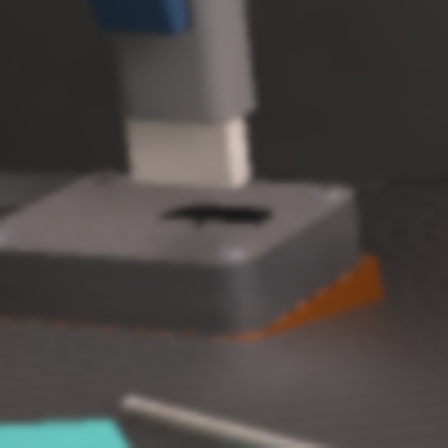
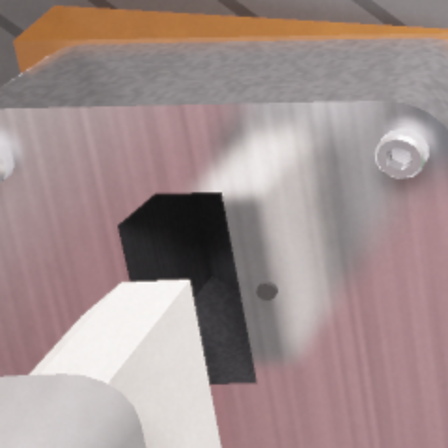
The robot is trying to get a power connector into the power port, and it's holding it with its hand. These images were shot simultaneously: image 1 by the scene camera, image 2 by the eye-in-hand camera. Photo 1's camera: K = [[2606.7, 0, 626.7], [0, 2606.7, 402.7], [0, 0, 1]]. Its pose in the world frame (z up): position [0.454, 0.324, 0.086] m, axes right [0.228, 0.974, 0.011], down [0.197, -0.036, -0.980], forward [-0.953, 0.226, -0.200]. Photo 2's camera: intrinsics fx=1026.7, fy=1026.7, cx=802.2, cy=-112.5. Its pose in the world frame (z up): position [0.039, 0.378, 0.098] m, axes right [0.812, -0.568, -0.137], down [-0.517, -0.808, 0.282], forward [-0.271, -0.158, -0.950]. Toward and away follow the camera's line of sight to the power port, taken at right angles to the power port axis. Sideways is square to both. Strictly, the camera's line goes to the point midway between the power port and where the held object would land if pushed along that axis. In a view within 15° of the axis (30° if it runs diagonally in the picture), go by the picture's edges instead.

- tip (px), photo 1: (196, 177)
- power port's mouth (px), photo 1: (220, 213)
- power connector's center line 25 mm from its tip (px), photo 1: (181, 53)
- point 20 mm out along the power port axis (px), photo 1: (209, 115)
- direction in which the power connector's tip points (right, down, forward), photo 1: [0.05, 0.92, 0.39]
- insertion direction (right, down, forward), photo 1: [0.06, 0.93, 0.36]
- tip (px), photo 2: (154, 381)
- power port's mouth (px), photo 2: (186, 292)
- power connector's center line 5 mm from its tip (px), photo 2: (125, 421)
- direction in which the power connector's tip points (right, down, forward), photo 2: [-0.07, -0.27, 0.96]
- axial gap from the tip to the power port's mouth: 7.2 mm
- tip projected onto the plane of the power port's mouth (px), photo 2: (194, 328)
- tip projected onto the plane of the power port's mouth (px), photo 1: (200, 212)

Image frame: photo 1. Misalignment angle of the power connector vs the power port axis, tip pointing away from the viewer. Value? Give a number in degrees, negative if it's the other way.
2

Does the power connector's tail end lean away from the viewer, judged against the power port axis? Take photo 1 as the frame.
no

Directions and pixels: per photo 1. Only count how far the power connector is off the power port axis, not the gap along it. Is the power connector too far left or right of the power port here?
left

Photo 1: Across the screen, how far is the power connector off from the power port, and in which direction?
3.8 mm to the left

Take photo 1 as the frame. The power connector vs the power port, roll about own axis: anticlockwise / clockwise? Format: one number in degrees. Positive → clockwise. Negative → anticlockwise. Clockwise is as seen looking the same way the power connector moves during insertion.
0

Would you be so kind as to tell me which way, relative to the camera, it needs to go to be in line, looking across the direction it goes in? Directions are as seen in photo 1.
Toward the camera

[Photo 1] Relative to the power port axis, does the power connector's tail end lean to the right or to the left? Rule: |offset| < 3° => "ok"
ok

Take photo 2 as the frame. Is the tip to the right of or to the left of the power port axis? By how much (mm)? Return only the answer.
right, 2.9 mm

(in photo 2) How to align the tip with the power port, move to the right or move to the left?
left

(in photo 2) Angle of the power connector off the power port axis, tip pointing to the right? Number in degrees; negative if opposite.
-1

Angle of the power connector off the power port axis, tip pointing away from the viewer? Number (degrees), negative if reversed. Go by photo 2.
2

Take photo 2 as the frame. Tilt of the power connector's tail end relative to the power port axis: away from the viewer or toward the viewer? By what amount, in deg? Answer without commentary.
toward, 2°
